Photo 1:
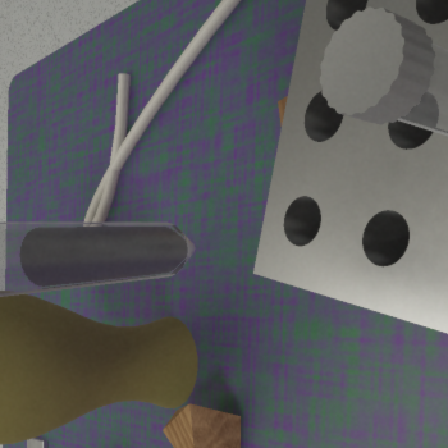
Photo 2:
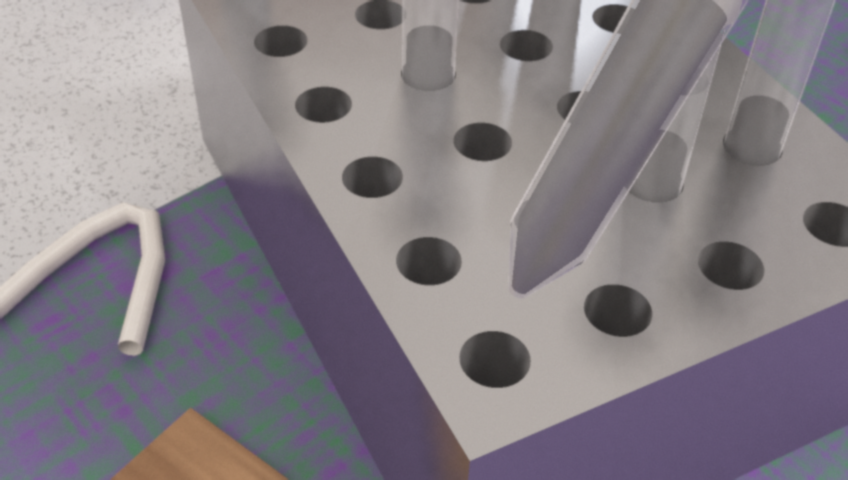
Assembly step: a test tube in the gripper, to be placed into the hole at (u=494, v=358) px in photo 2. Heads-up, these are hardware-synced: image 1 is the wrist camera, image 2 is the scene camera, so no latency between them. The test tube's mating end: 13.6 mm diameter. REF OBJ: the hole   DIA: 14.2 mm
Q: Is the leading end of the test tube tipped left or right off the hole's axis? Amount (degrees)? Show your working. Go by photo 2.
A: Leading end at (517, 291)
50 mm back along its center line: (666, 39)
If it were straight, that would be at (549, 44)
The difference has a component of 119.1 px right
At about 7.43 px/mm, that's 119.1 / 7.43 = 16.0 mm
Its rear end leans asin(16.0 / 50) = 19° that way, so its leading end points left
Answer: 19° left
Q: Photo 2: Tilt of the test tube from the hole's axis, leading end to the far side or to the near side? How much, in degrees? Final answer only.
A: 11° to the near side
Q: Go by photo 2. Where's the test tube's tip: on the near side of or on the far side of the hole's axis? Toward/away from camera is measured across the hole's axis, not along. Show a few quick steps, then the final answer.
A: Photo 2: leading end at (517, 291), hole at (494, 358)
Photo 1: leading end at (189, 248), hole at (301, 221)
Let g be the gap along the axis, d the offset away from photo 2's camera, and s the offset to the right in photo 2
s ≈ 2.6 mm
In photo 2 it looks 11.6 mm out along the axis: 0.61 g + 0.79 d - 0.01 s = 11.6
In photo 1 it looks 27.7 mm out along the axis: 0.69 g - 0.44 d - 0.58 s = 27.7
Solving: g = 34.7 mm, d = -12.0 mm
Answer: near side
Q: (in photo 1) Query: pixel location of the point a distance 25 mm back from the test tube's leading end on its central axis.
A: (134, 251)
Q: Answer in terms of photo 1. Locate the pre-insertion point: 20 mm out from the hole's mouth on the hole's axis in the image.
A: (250, 213)
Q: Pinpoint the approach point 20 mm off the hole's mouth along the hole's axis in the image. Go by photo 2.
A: (502, 293)
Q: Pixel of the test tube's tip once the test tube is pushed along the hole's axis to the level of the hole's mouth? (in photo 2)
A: (502, 410)
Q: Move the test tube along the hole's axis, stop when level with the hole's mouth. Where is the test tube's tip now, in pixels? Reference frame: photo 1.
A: (282, 257)
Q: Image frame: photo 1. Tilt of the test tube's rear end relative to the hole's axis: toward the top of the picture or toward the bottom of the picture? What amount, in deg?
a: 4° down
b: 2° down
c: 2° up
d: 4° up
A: a
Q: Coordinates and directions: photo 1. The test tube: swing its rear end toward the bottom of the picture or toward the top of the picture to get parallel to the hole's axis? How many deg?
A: 4° up
